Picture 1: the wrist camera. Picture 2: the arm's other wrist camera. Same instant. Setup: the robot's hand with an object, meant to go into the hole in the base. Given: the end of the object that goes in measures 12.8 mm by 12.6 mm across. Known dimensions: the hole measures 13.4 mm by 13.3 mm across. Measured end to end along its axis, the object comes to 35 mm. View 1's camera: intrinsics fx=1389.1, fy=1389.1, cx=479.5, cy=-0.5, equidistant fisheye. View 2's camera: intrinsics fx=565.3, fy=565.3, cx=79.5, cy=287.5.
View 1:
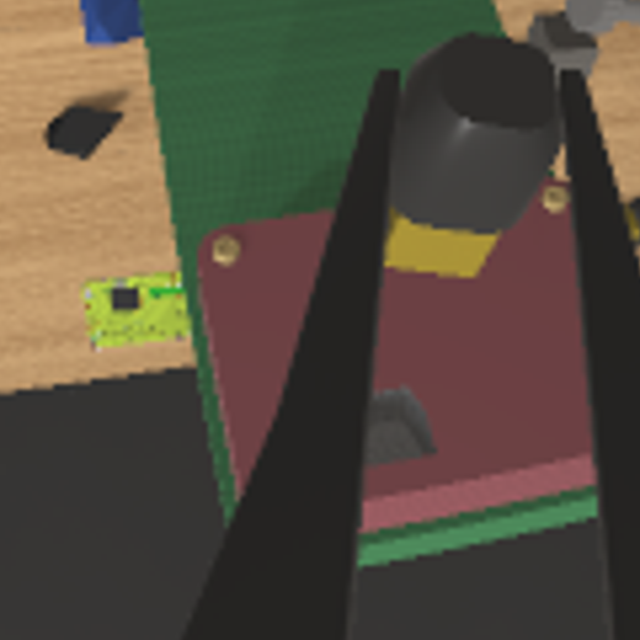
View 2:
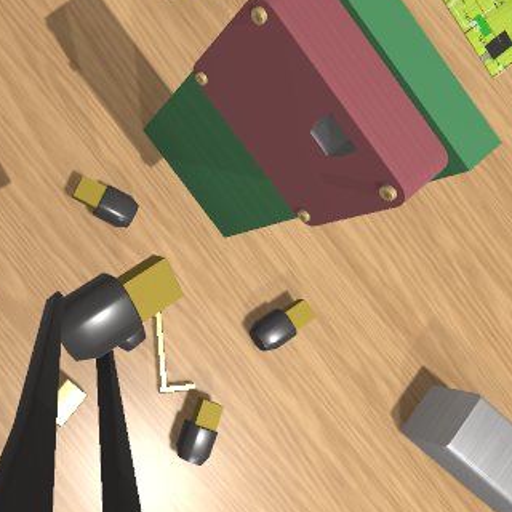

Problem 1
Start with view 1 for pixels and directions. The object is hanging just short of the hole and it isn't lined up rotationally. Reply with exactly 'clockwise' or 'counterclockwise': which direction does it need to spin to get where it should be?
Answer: counterclockwise
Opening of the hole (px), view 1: (390, 426)
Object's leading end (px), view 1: (427, 229)
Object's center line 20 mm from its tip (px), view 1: (465, 151)
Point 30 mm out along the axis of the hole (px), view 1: (404, 352)
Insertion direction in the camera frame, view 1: [-0.13, 0.64, 0.76]
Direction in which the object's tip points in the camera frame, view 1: [-0.25, 0.60, 0.76]
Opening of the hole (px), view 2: (331, 138)
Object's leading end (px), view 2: (164, 273)
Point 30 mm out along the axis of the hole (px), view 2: (258, 198)
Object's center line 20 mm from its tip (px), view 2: (107, 310)
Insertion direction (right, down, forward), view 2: [0.77, -0.62, 0.12]
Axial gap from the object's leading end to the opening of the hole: 65.9 mm
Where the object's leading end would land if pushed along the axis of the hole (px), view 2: (329, 138)
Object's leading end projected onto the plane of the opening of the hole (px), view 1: (390, 421)
